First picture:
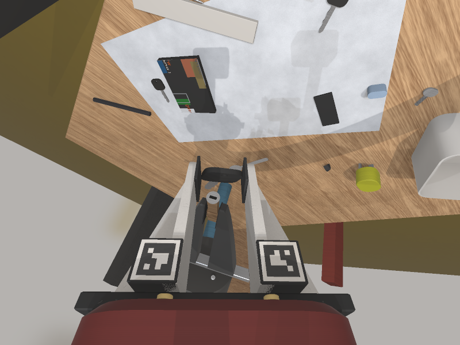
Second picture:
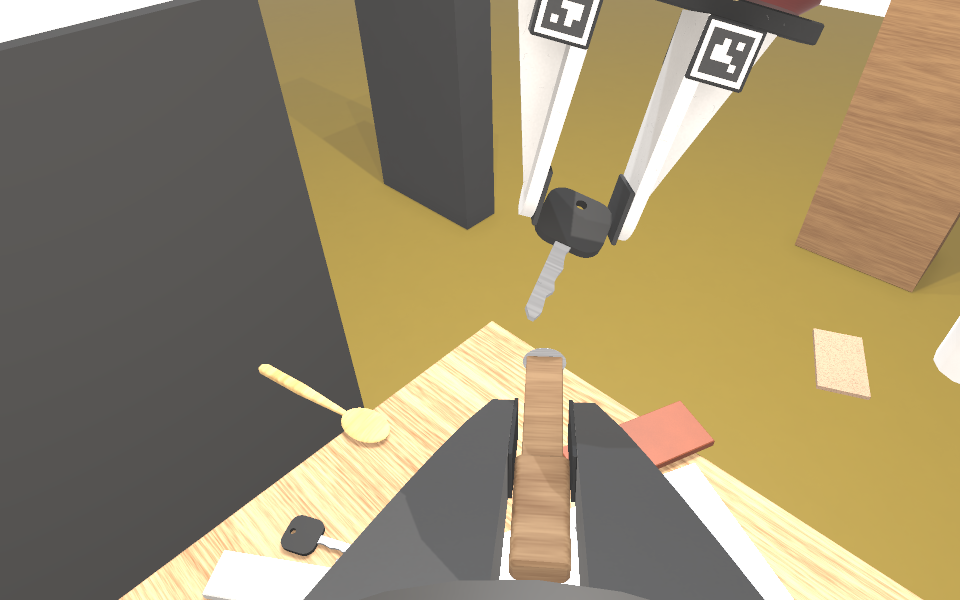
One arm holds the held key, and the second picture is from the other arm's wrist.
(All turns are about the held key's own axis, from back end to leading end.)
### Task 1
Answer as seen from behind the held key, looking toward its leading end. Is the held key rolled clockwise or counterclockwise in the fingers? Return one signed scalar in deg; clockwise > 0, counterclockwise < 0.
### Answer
+0.9

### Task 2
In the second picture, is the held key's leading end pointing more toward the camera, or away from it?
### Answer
toward

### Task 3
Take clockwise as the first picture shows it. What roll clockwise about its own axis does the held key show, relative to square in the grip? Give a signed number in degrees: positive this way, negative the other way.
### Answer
+0.9

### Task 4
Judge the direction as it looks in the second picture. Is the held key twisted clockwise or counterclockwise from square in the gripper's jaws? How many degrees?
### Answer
0.9° counterclockwise
